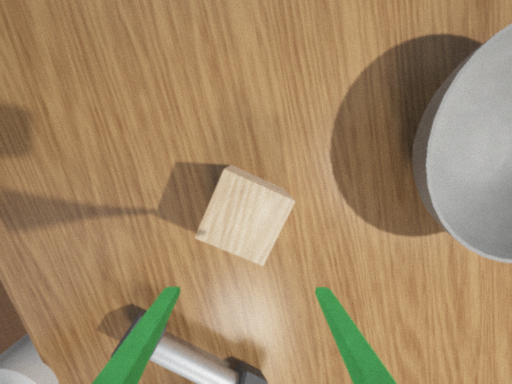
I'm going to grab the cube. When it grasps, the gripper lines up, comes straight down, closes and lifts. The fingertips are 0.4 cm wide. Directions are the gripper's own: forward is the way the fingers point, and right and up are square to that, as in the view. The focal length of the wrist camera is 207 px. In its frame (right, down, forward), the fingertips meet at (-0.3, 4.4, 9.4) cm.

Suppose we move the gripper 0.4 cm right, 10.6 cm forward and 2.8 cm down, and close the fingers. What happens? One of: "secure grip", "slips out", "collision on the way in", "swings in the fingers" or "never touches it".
slips out

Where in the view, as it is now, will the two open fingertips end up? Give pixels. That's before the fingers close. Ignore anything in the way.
(221, 245) and (284, 246)

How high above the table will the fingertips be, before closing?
2.5 cm

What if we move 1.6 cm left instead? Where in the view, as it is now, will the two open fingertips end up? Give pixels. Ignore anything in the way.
(145, 289) and (280, 289)

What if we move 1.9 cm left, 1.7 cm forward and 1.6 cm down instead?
(155, 297) and (268, 297)

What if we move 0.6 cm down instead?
(180, 302) and (314, 302)

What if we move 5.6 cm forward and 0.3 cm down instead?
(206, 243) and (291, 244)

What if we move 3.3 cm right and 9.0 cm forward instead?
(252, 224) and (321, 225)

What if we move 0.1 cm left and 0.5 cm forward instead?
(181, 282) and (309, 283)

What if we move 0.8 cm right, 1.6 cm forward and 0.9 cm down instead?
(206, 285) and (319, 286)
